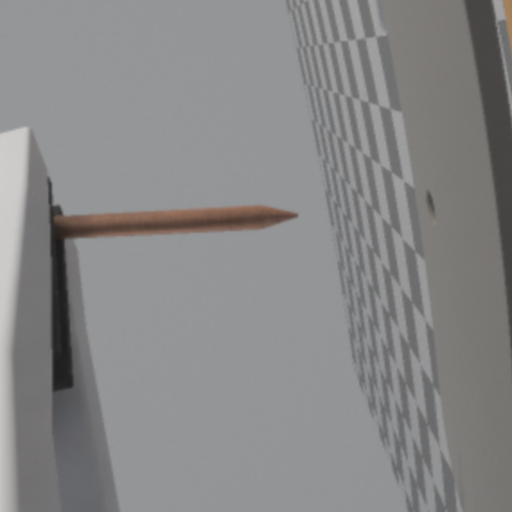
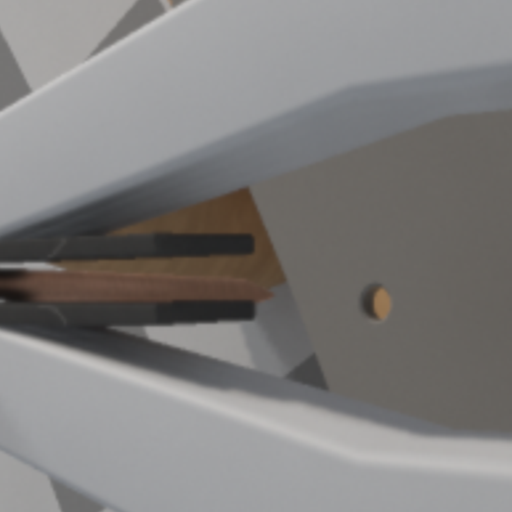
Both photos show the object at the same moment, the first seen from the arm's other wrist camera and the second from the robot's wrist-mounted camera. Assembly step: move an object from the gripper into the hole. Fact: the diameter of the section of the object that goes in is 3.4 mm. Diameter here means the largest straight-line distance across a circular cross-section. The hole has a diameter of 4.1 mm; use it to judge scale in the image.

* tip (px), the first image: (297, 215)
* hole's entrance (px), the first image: (430, 207)
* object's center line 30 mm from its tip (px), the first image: (86, 226)
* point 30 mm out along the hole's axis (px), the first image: (217, 250)
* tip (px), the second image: (273, 295)
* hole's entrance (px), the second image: (375, 303)
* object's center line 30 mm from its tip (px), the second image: (65, 286)
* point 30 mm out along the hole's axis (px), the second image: (227, 306)
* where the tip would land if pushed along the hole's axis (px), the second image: (358, 293)
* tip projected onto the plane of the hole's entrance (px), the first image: (425, 189)
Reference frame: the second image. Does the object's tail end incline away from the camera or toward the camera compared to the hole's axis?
away
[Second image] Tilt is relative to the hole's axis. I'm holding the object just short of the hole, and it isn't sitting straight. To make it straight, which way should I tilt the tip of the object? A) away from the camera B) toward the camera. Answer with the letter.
A
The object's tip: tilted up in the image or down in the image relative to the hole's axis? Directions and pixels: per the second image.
down
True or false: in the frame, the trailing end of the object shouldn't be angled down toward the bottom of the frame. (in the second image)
False
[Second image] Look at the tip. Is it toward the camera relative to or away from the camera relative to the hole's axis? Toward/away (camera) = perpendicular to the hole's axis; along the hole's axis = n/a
away
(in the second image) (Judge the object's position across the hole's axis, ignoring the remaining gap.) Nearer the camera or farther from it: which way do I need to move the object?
Nearer the camera.
